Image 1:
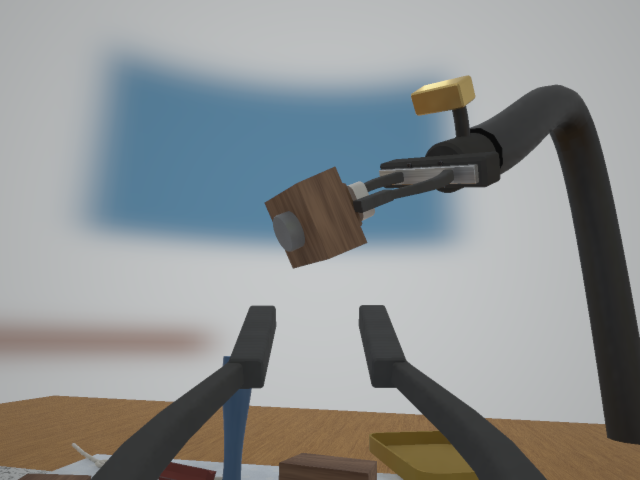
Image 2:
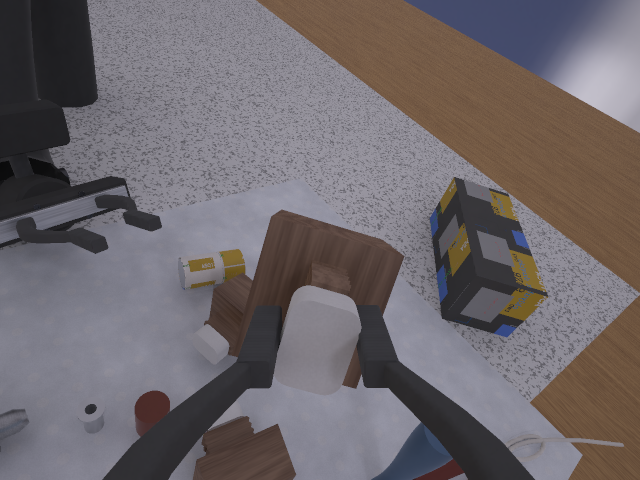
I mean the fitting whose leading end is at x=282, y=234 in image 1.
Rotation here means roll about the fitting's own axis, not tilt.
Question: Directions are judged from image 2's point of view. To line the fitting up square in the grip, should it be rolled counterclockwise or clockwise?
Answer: counterclockwise
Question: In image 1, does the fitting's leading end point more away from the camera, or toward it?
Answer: toward
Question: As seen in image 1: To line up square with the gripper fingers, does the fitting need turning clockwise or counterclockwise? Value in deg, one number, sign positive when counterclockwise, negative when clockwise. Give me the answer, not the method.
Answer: -17
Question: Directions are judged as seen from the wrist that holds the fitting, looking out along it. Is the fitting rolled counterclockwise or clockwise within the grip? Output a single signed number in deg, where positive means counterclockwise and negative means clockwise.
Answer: -17
